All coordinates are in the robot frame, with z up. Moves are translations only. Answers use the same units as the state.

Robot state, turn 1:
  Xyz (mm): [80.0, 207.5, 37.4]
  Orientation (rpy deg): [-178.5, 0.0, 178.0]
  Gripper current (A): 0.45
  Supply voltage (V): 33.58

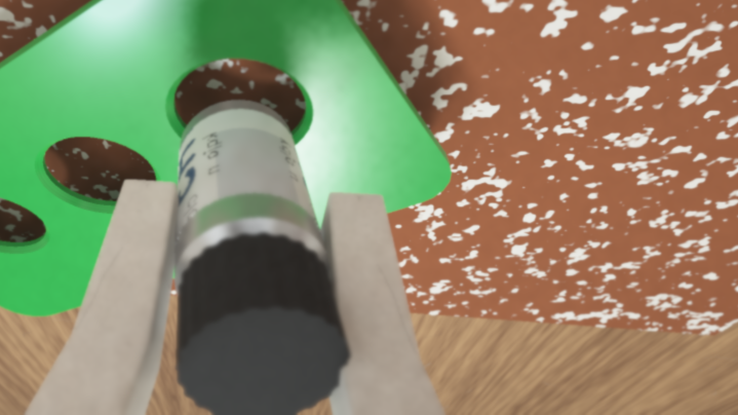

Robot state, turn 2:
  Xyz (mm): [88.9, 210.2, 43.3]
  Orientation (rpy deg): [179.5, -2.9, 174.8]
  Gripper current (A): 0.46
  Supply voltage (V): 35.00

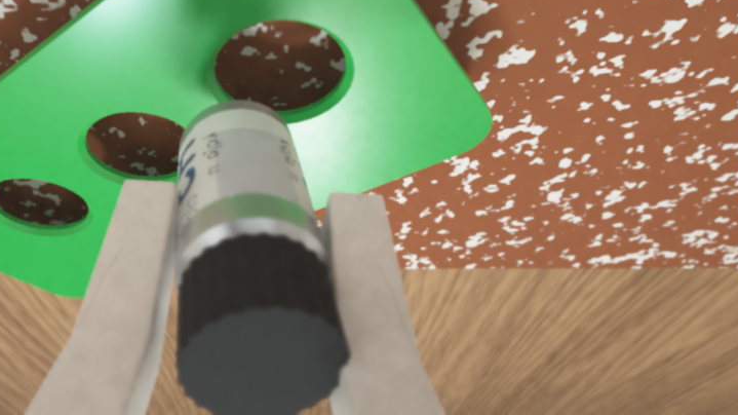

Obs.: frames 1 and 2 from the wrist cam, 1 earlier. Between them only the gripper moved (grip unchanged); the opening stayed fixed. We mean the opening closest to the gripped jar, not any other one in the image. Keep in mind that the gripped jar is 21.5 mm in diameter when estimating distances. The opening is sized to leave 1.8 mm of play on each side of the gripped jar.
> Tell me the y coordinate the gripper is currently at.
210.2 mm
